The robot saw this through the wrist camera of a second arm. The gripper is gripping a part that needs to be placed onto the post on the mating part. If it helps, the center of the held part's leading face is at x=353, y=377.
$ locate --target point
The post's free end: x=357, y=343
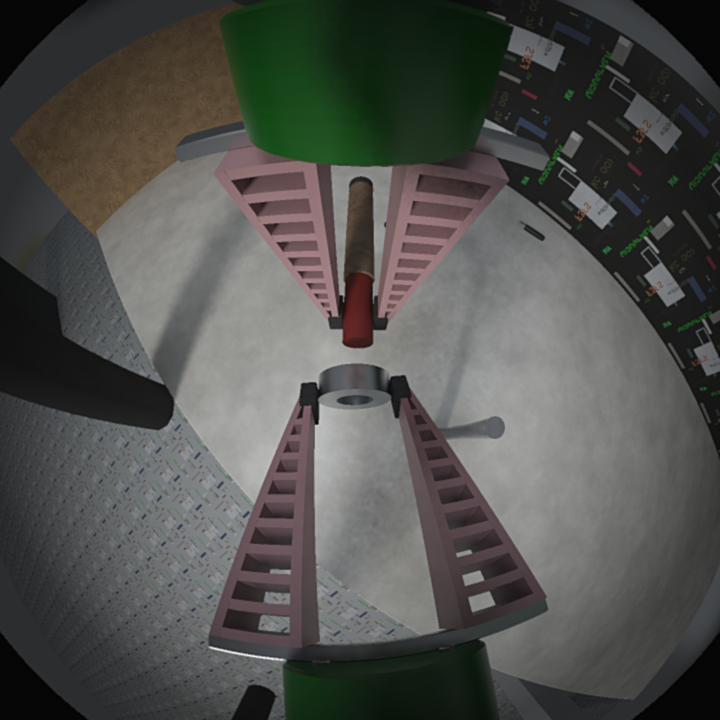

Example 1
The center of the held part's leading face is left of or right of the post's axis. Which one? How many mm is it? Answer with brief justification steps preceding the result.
Leading end at x=353, y=377, post at x=357, y=343
Gap along the axis ≈ 20.0 mm
Pushed straight on, it lands at x=354, y=342
Its miss has a component of 3.0 px left
Scale that way ≈ 1.81 px/mm
Offset = 3.0 / 1.81 = 1.7 mm
So: 1.7 mm left
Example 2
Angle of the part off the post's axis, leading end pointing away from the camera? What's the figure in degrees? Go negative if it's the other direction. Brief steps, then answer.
If it were straight, the part would be seen about 75° from end-on
It's seen about 69° from end-on
Its rear end leans 75 - 69 = 6° towards the camera, so its leading end points away from the camera
So: 6
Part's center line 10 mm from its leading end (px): x=354, y=395
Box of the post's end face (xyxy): [342, 336, 373, 348]
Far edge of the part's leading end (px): x=354, y=388
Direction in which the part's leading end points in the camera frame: [-0.04, -0.91, 0.41]
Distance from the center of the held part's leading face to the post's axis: 1.9 mm
